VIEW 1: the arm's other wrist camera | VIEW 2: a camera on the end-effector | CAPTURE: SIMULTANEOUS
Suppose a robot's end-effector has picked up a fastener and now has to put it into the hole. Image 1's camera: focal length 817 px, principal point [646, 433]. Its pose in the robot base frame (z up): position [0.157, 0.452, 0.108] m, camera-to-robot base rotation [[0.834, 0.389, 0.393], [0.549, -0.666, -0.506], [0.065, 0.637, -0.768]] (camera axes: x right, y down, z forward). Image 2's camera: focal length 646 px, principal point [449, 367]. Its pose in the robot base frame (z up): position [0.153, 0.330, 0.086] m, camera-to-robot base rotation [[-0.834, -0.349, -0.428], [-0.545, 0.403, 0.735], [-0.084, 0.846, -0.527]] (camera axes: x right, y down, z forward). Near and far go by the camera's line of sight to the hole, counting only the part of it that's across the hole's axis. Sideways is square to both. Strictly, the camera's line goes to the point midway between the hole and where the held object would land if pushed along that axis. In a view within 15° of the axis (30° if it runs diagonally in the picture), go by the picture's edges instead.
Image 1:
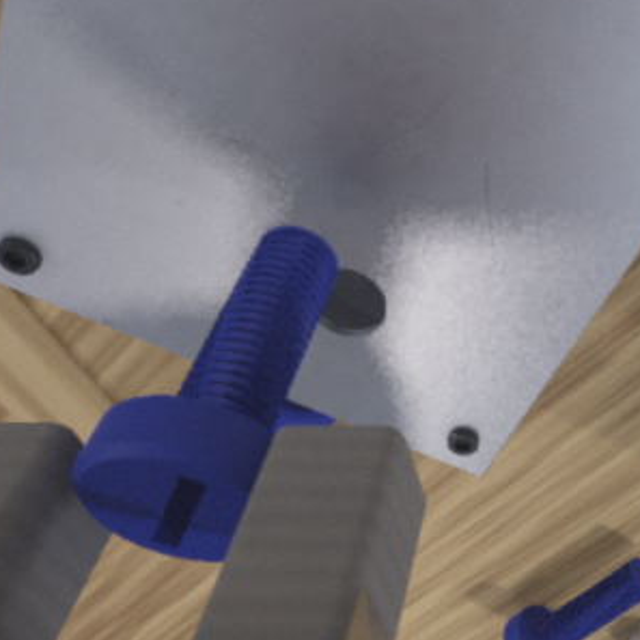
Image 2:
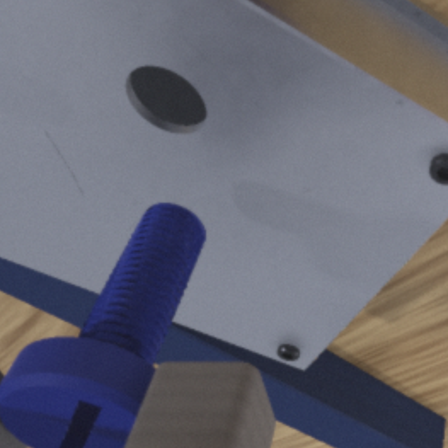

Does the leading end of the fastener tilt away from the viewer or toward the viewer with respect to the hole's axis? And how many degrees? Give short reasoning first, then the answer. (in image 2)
If it were straight, the fastener would be seen about 52° from end-on
It's seen about 42° from end-on
Its rear end leans 52 - 42 = 10° toward the viewer, so its leading end points away from the viewer
=> 10° away
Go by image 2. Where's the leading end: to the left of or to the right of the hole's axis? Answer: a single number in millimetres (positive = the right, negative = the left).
6.6
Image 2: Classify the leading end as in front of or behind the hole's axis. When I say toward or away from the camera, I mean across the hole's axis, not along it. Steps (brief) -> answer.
Image 2: leading end at [175, 226], hole at [166, 101]
Image 1: leading end at [300, 256], hole at [346, 303]
Let g be the gap along the axis, d the offset away from image 2's camera, and s the offset to the right in image 2
s ≈ 6.6 mm
In image 2 it looks 13.1 mm out along the axis: 0.7 g + 0.72 d - 0.04 s = 13.1
In image 1 it looks -2.6 mm out along the axis: 0.56 g - 0.83 d - 0.07 s = -2.6
Solving: g = 9.7 mm, d = 9.1 mm
=> Behind
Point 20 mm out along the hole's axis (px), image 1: [303, 405]
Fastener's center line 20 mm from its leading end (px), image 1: [232, 398]
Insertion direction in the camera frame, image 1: [-0.06, -0.64, 0.77]
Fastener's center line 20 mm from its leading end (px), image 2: [122, 339]
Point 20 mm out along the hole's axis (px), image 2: [106, 221]
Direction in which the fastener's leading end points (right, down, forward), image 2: [0.01, -0.75, 0.66]
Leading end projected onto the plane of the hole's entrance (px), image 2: [197, 174]
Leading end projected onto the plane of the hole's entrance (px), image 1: [323, 214]
